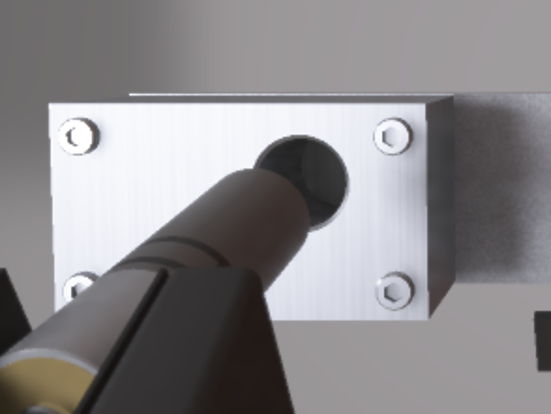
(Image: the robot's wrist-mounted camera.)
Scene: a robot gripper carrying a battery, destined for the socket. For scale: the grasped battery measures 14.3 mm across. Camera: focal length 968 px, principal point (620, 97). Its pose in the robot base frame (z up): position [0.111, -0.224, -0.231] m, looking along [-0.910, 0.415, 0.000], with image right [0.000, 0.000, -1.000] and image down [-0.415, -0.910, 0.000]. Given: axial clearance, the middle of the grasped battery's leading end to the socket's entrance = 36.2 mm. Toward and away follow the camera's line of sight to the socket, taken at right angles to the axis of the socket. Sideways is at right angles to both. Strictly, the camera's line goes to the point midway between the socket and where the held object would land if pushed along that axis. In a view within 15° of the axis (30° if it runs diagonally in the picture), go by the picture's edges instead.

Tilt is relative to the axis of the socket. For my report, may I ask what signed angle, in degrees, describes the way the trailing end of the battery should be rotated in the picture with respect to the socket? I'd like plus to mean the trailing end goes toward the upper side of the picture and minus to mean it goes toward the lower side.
+9.8°
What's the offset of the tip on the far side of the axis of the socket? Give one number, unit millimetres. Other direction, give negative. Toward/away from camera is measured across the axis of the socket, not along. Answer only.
-6
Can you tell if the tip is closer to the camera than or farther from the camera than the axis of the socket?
closer
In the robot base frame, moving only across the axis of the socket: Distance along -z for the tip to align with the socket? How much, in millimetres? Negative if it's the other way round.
-6
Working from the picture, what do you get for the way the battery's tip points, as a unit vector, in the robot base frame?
[-0.78, 0.62, 0.00]
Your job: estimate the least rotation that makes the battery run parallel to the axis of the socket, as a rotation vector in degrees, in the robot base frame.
[0, 0, 11]
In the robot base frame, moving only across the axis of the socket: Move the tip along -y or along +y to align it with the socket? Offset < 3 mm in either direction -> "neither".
neither
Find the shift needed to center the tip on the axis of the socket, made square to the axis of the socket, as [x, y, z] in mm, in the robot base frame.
[-0.3, -0.6, 6.3]
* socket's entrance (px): (300, 184)
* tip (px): (258, 217)
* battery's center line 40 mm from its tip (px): (108, 366)
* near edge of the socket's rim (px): (340, 165)
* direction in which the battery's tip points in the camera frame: [0.00, -0.24, 0.97]
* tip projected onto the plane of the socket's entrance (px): (336, 180)
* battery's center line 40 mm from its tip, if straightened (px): (102, 291)
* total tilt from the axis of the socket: 10.8°
